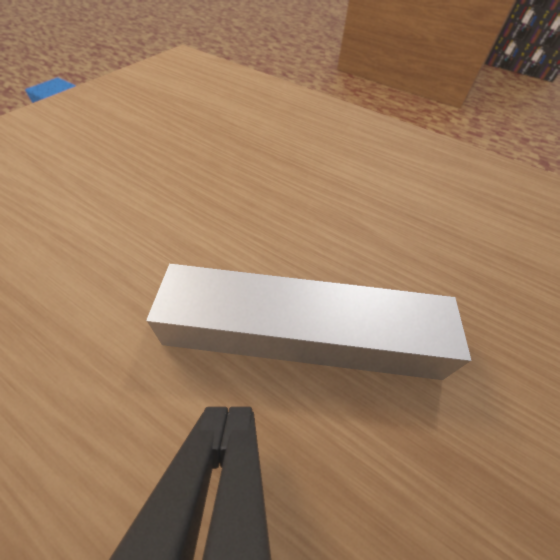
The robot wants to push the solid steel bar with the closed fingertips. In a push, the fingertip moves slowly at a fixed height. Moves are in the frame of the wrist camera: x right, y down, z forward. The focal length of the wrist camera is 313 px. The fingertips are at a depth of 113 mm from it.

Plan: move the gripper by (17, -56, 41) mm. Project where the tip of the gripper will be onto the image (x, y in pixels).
(277, 265)

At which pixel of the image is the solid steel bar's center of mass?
(305, 321)

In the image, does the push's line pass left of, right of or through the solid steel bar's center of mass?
Left of it

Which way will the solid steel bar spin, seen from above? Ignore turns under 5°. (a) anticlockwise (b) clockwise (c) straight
b
